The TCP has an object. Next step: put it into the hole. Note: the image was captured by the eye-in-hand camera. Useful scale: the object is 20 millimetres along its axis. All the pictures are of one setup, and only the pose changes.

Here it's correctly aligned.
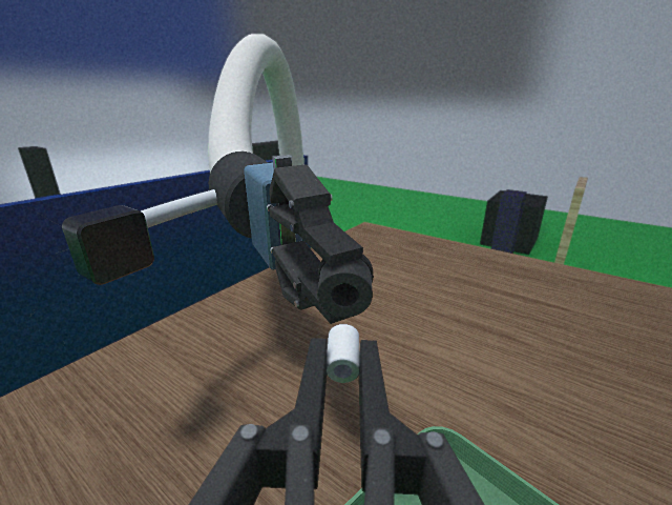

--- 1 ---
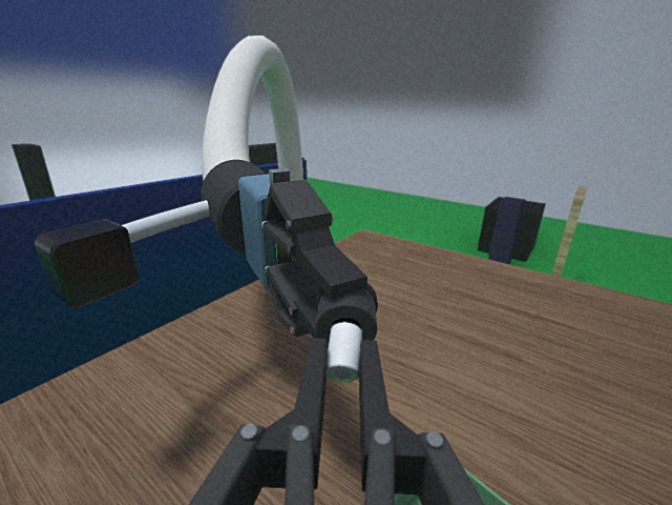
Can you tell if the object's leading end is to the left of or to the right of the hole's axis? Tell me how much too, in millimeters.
0.0 mm

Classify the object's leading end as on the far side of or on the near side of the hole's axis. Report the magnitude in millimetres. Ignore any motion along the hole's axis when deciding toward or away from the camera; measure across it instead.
near side, 6.2 mm

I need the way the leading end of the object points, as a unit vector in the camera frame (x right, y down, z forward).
[0.11, -0.66, 0.74]

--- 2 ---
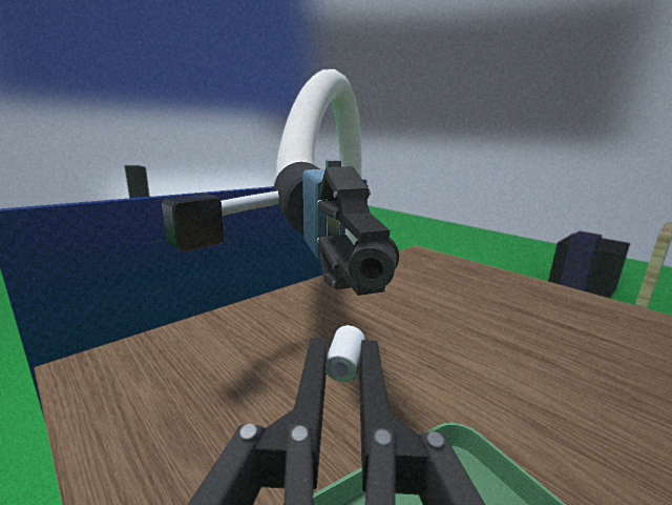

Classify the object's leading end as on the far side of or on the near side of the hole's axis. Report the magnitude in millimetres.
far side, 2.0 mm

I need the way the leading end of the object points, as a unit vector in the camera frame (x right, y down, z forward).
[0.22, -0.38, 0.90]

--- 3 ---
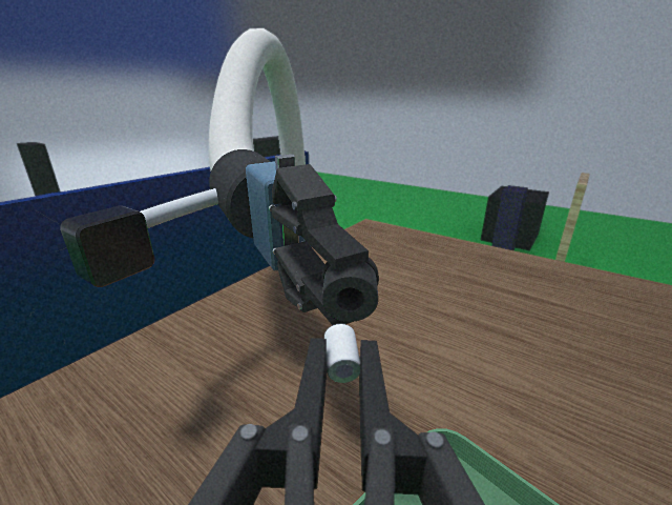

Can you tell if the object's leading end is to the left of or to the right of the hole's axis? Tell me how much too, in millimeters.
left, 4.6 mm

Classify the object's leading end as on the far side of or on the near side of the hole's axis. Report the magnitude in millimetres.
0.0 mm

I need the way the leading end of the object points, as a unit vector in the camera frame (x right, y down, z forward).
[-0.08, -0.48, 0.87]

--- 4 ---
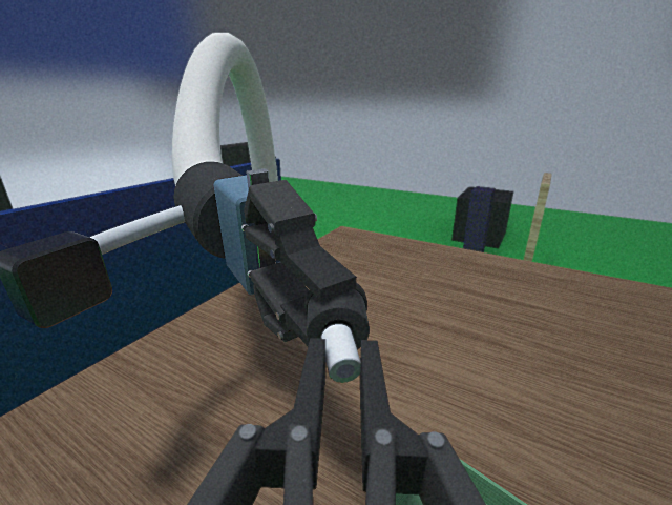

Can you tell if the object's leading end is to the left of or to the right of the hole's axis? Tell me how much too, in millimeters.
left, 0.8 mm

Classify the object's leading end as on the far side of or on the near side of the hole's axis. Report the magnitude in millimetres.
near side, 2.0 mm

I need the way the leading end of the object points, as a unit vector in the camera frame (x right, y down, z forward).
[-0.17, -0.47, 0.87]

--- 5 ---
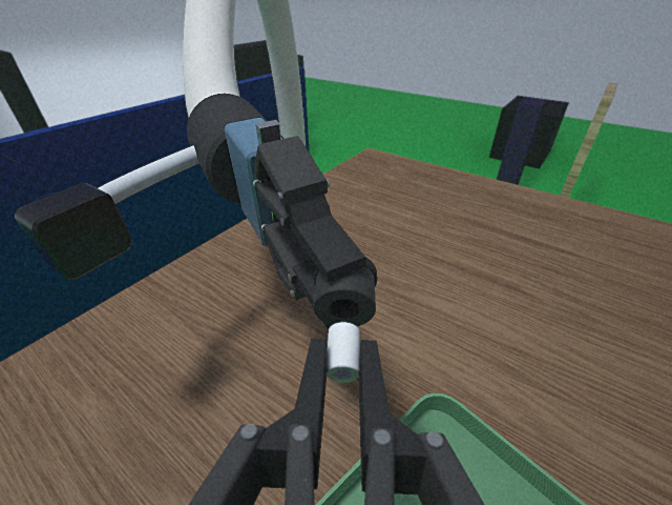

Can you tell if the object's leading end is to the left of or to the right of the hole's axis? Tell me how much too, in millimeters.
0.0 mm

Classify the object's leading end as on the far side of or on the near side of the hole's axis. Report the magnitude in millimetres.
far side, 0.4 mm

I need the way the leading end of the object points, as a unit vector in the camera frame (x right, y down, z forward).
[0.04, -0.68, 0.73]

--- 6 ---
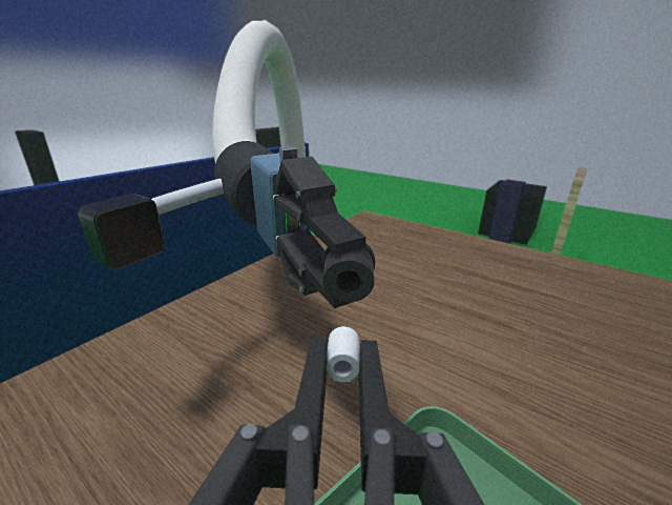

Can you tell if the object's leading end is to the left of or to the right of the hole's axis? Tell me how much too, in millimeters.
left, 1.7 mm

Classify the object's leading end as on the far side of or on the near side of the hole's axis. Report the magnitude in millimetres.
far side, 0.2 mm

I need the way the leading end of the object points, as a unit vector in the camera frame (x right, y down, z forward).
[0.04, -0.31, 0.95]

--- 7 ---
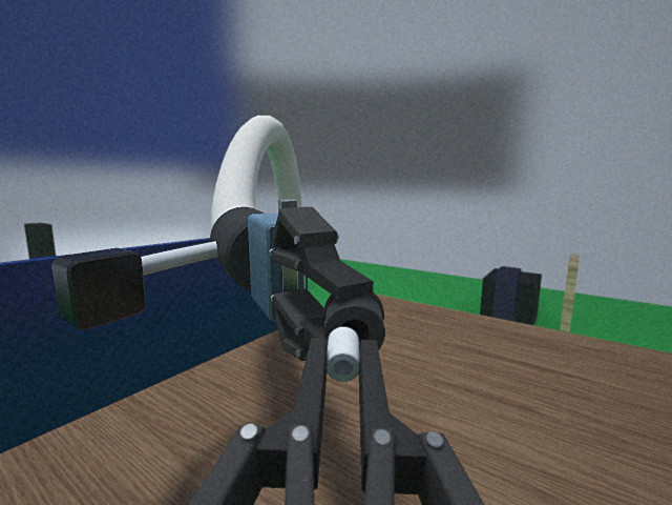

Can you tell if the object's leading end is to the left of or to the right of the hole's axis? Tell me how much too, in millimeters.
left, 5.1 mm

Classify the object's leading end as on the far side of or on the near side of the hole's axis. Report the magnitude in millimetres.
near side, 1.2 mm

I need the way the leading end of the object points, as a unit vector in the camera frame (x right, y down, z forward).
[0.03, -0.28, 0.96]
